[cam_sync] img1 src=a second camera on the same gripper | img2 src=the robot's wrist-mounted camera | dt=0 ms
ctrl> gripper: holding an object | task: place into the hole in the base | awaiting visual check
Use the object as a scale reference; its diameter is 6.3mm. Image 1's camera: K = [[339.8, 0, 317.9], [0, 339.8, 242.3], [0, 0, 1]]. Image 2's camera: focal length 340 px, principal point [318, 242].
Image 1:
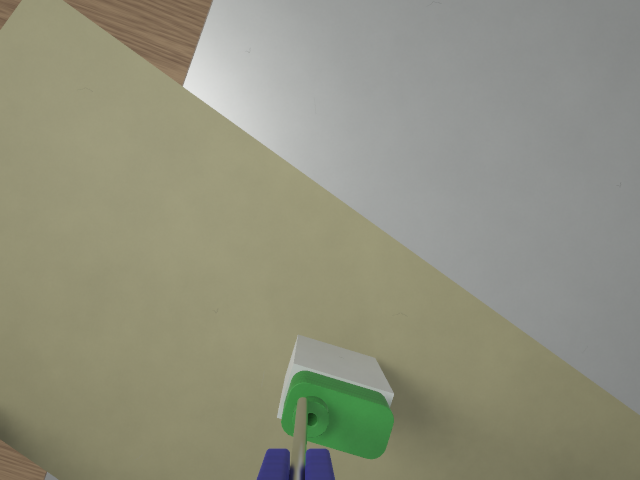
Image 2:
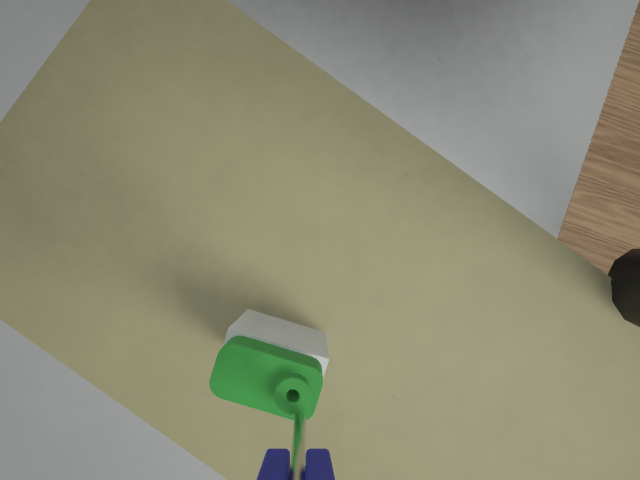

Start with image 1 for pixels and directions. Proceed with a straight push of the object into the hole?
Not yet. Tilt the object's back end 4° closer to the camera, pivoting on its leading end. Shift the object 5 mm right and 10 mm farther from the camera. Then slide it straight in.
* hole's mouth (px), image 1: [310, 420]
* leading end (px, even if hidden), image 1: [302, 402]
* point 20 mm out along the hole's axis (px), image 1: [310, 441]
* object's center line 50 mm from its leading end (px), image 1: [297, 470]
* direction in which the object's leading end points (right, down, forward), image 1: [0.00, -0.08, 1.00]
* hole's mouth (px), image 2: [292, 396]
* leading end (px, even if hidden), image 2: [300, 416]
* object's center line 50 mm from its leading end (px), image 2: [297, 472]
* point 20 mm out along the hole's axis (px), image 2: [290, 414]
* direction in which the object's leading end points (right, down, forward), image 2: [-0.03, 0.07, 1.00]
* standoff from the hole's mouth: 1 mm
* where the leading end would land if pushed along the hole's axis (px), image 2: [300, 415]
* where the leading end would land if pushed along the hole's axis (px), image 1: [303, 400]
